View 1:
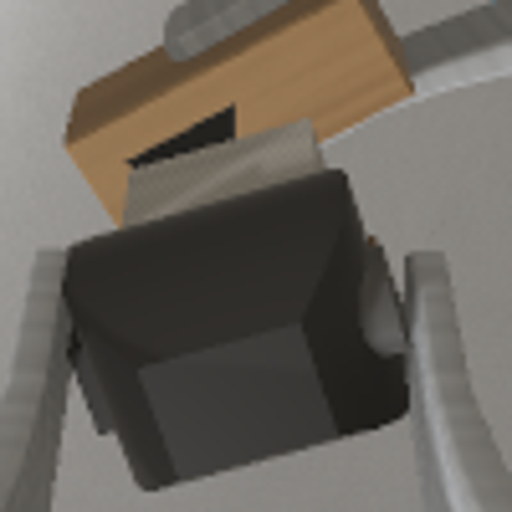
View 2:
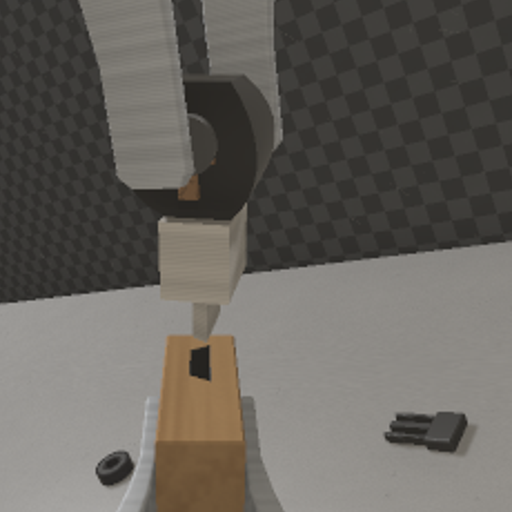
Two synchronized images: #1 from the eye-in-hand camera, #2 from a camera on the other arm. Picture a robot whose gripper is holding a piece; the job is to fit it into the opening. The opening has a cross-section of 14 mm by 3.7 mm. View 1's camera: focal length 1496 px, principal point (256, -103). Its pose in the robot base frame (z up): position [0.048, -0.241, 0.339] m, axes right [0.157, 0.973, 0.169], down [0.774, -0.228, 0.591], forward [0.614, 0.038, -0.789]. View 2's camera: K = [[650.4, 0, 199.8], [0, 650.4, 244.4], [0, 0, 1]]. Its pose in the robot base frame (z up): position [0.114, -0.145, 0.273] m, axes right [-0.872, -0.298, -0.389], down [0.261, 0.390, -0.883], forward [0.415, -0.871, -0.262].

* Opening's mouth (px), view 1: (187, 147)
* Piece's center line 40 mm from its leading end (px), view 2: (205, 105)
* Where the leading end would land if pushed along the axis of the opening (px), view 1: (236, 111)
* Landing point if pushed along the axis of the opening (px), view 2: (205, 380)

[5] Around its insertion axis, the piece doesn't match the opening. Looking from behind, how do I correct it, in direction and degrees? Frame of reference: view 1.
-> Counter-clockwise by 12°

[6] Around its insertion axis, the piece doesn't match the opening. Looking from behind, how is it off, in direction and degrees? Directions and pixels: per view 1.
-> Clockwise by 12°
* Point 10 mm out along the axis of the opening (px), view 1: (184, 187)
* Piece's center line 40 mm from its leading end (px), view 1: (238, 369)

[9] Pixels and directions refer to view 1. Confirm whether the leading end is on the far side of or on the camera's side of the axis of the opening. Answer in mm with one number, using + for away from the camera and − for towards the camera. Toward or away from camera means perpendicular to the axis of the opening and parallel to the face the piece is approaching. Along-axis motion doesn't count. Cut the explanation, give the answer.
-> -4.7

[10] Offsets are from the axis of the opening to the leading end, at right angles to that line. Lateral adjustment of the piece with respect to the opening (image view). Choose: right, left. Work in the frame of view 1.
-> Left
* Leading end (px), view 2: (206, 327)
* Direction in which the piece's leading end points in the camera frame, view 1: [-0.02, -0.27, 0.96]
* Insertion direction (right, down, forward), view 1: [-0.01, -0.27, 0.96]
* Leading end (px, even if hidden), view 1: (236, 154)
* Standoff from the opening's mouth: 11.2 mm
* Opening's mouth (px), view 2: (200, 362)
